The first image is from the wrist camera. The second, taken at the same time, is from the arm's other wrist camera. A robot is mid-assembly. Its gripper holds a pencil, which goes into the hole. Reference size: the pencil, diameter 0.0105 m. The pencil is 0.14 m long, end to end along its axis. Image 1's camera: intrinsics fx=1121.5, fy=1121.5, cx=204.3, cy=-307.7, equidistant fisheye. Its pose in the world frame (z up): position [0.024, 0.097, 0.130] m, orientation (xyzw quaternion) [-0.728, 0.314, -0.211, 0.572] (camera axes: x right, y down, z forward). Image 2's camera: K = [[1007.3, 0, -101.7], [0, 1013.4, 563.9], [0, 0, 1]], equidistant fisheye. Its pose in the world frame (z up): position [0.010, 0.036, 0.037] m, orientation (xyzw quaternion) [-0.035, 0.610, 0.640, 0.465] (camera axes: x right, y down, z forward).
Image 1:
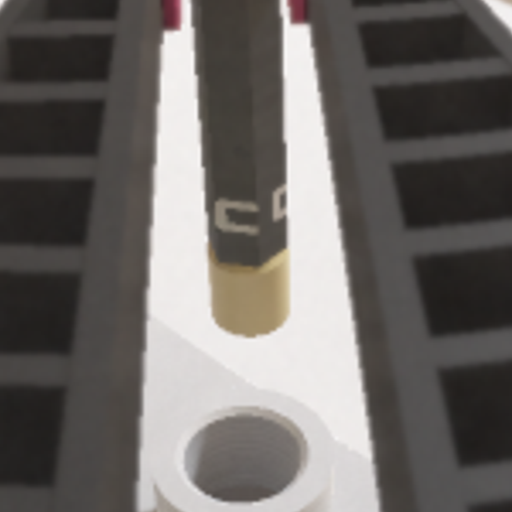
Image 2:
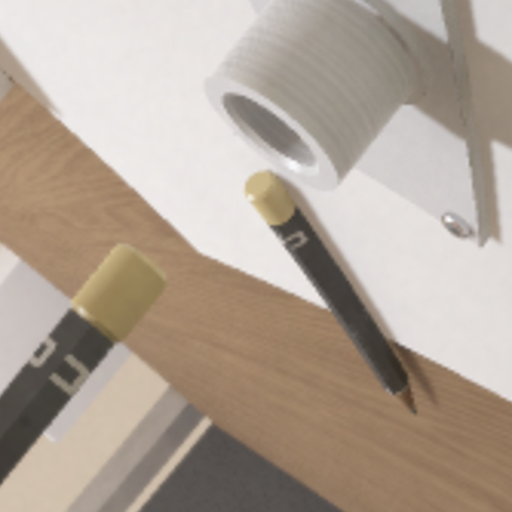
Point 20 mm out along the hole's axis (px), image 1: (237, 372)
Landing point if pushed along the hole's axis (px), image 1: (256, 440)

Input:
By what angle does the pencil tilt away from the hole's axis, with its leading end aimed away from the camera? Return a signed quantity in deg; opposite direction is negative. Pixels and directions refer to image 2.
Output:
0

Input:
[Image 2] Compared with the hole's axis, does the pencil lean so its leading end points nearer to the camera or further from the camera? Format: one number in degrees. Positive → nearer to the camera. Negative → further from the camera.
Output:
0
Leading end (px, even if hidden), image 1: (250, 314)
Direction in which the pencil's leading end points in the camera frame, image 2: [0.61, -0.75, -0.25]
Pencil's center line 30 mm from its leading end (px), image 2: (30, 403)
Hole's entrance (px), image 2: (270, 134)
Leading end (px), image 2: (146, 260)
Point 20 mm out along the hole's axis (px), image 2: (196, 225)

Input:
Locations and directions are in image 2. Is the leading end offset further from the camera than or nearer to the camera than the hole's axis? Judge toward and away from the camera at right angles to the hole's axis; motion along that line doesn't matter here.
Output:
Further

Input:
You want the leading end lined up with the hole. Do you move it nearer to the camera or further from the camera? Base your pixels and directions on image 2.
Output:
Nearer
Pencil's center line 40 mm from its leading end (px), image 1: (239, 78)
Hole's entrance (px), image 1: (242, 454)
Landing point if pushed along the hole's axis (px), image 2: (255, 126)

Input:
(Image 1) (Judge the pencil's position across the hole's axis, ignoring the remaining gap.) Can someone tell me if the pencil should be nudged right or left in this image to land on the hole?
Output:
It should be nudged left.

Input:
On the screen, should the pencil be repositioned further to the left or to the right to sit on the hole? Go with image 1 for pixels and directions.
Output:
It should be repositioned further to the left.
